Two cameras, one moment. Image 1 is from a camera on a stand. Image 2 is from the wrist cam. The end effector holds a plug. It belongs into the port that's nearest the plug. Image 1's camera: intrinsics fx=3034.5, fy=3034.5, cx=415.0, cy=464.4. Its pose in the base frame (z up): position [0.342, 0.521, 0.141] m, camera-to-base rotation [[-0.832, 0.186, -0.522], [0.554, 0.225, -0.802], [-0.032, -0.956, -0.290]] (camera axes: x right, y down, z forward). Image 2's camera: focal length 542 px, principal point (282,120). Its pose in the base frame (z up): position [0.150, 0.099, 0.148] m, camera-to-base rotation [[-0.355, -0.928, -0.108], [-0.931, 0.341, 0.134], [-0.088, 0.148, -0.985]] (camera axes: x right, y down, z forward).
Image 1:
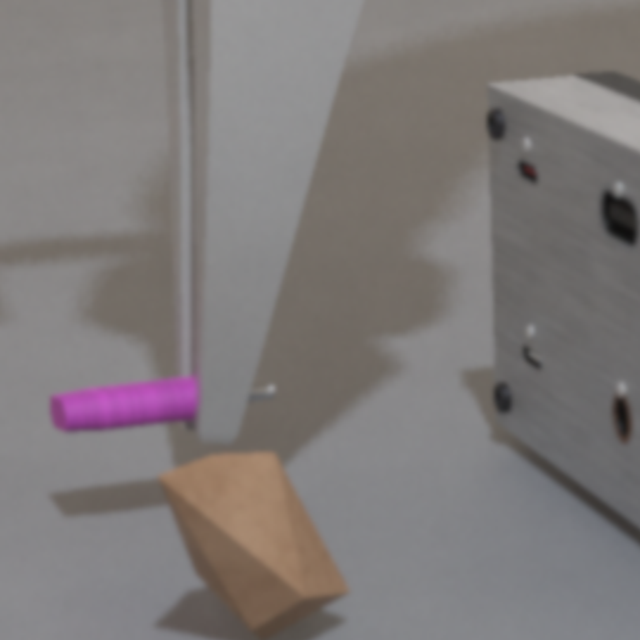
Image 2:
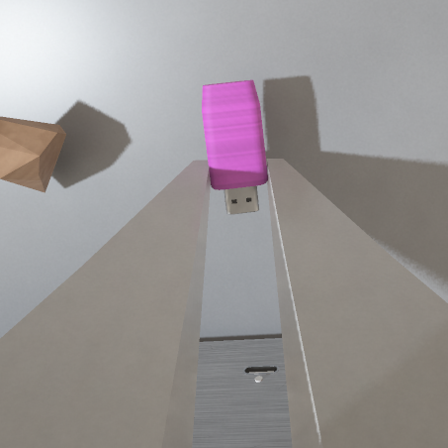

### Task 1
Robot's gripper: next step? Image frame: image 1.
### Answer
Roll the plug 9° clockwise, as seen from its rear end. Then push it straight in.
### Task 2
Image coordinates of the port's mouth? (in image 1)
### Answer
(531,357)
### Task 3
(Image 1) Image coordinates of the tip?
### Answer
(268,388)
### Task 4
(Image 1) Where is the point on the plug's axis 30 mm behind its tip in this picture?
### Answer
(75,411)
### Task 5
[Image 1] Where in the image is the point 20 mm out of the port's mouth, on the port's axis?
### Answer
(411,372)
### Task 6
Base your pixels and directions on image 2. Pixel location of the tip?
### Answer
(243,212)
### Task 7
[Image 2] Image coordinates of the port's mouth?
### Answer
(260,369)
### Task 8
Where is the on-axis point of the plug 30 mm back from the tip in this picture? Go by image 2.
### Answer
(229,93)
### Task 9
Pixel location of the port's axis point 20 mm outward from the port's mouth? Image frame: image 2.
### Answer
(252,298)
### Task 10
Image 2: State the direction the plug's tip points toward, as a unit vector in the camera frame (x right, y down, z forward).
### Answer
[0.10, 0.99, 0.14]
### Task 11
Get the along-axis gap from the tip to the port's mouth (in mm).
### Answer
43.0 mm
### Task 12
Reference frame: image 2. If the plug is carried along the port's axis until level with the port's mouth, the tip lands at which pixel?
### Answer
(261,369)
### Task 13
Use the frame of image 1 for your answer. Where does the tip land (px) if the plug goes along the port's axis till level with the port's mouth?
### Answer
(531,357)
